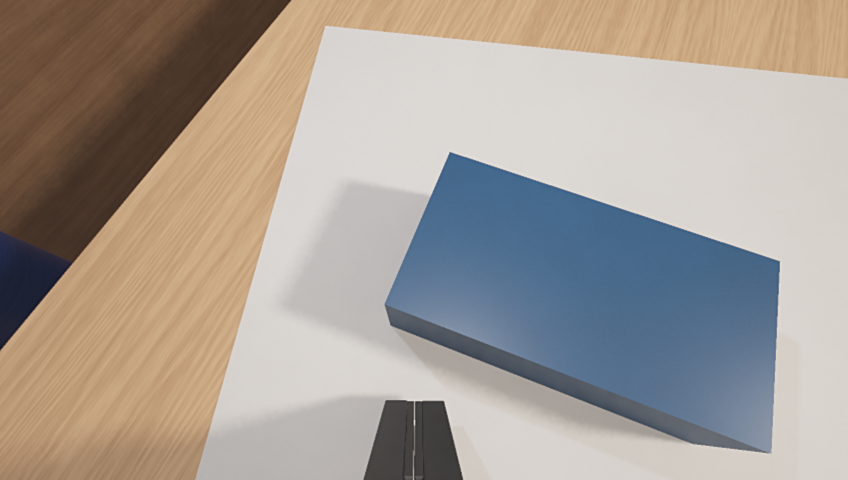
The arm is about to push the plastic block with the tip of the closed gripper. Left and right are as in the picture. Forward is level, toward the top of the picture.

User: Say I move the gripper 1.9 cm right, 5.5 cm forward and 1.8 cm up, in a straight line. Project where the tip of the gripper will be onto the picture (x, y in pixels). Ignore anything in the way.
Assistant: (468, 263)

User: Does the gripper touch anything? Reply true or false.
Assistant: true
